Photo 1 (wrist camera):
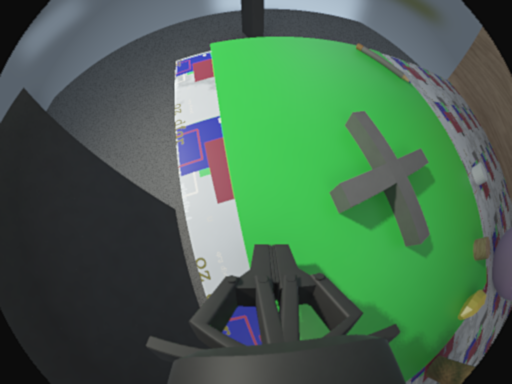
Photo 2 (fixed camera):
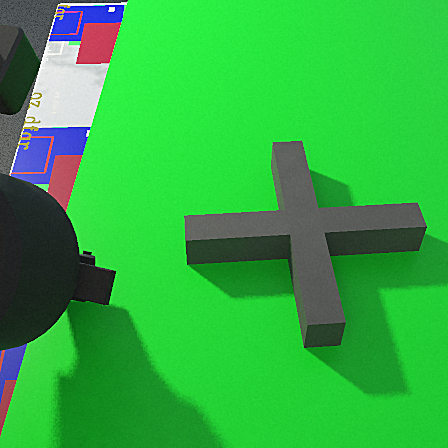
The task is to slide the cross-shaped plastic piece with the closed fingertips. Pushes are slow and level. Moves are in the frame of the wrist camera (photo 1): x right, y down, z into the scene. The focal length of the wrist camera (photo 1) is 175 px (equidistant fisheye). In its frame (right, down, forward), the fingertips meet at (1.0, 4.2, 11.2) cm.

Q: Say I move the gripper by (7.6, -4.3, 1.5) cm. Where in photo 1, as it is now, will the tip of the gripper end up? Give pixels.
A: (359, 190)

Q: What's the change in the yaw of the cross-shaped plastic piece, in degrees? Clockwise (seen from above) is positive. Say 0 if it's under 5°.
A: 0

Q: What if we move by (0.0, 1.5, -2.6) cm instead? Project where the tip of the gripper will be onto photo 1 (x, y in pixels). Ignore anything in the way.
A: (273, 293)

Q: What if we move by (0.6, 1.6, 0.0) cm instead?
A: (279, 274)

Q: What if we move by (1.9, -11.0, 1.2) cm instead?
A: (293, 105)
